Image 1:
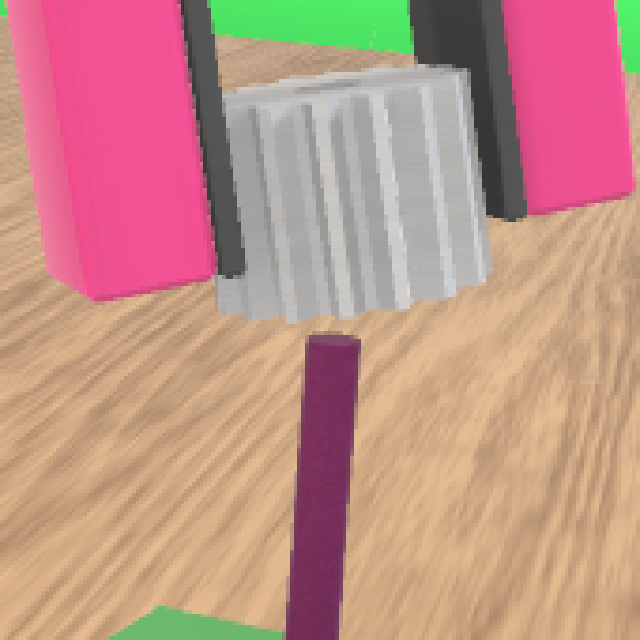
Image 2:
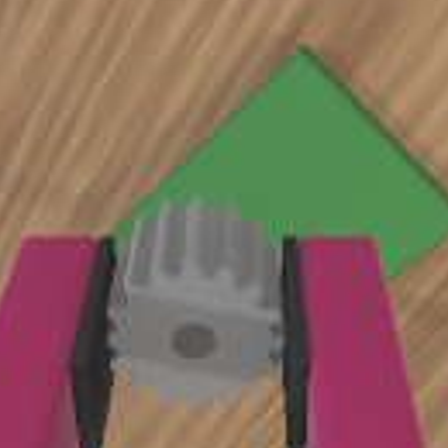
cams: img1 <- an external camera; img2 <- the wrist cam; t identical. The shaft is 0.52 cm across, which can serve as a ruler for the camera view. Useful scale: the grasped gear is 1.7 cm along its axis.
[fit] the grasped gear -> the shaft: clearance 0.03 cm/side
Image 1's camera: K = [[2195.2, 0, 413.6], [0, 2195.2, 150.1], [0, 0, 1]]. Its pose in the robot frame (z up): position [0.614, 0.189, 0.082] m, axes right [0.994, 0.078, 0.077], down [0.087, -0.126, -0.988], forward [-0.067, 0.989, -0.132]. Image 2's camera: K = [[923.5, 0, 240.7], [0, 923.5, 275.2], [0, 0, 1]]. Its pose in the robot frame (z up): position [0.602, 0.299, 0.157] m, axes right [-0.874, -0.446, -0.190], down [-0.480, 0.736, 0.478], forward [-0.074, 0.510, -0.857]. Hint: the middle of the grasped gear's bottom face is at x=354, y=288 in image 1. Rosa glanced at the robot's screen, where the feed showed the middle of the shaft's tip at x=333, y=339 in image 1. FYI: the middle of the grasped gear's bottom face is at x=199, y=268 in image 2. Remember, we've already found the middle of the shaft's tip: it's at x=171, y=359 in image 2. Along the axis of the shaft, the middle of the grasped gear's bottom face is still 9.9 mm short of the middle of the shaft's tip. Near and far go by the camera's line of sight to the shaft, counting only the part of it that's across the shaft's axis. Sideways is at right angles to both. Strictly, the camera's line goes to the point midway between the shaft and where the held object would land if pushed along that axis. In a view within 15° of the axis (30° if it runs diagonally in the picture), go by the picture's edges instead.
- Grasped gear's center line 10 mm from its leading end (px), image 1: x=339, y=169
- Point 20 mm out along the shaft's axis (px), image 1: x=349, y=128
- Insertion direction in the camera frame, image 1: [-0.08, 0.99, 0.13]
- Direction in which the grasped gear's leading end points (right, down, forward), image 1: [0.13, 0.98, 0.14]
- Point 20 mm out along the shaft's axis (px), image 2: x=136, y=436
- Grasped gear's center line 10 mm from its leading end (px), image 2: x=196, y=309
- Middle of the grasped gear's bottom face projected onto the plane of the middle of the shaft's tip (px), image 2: x=214, y=237
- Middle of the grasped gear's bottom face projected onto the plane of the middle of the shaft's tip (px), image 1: x=346, y=404

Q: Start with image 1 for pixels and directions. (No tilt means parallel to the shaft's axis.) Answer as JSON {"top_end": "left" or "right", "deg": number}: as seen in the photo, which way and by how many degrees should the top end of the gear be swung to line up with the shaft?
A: {"top_end": "right", "deg": 12}

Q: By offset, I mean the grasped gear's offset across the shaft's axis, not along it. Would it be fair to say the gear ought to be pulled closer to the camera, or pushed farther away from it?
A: pushed

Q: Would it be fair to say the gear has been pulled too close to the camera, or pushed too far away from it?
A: pulled

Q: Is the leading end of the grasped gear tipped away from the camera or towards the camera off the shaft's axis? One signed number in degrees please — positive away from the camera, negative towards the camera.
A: 0

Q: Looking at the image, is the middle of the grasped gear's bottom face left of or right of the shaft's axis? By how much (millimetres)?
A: 1.5 mm right
